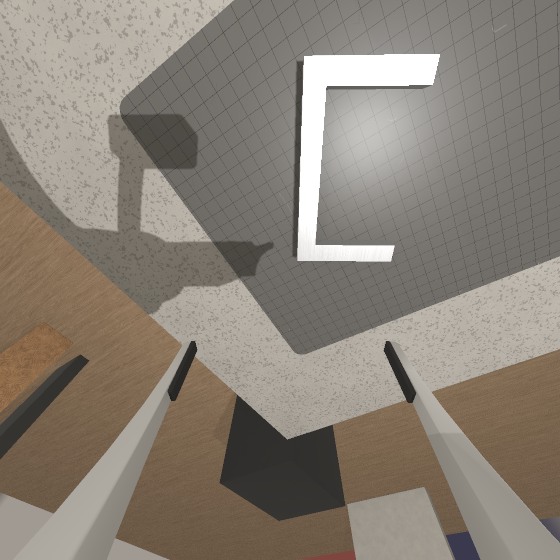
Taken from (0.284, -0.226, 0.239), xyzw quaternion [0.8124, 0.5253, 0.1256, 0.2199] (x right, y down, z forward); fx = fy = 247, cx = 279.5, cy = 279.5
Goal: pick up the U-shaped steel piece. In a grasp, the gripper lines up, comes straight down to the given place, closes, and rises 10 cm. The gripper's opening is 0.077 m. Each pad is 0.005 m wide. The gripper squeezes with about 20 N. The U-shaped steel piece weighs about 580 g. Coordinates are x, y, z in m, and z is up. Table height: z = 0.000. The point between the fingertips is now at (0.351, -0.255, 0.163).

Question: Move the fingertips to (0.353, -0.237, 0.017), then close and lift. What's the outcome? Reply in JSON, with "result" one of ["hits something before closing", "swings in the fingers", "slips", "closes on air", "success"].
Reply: {"result": "closes on air"}
